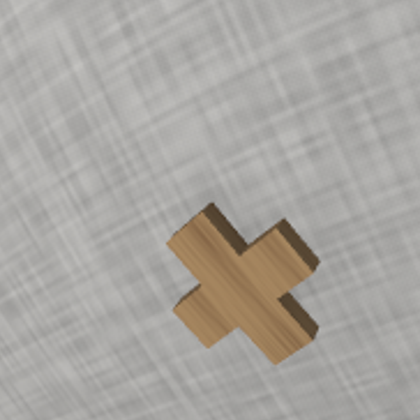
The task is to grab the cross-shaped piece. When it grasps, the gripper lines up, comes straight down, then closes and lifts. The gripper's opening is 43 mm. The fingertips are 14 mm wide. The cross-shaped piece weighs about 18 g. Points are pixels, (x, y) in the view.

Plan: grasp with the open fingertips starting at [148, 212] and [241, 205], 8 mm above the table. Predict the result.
It slips out as the fingers close.
